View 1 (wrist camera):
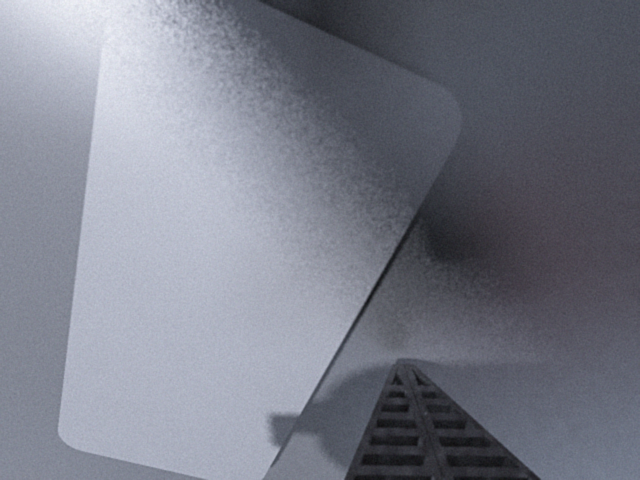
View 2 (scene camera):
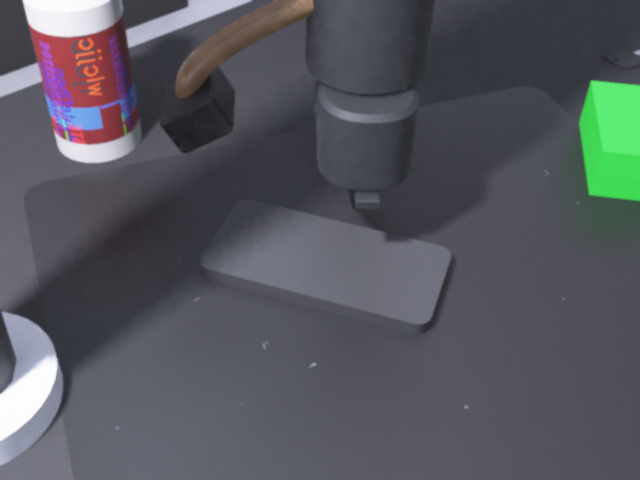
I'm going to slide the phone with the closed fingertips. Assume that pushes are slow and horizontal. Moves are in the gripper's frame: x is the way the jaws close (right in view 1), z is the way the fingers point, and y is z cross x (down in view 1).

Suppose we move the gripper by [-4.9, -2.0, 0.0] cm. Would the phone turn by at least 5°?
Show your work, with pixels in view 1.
The push goes from [402, 369] to [225, 310].
In view 1, it goes mostly left.
The center of mass is at [216, 308].
The push's line passes through the center of mass.
Pushing left, through the center of mass, slides it with almost no turn.
Answer: No
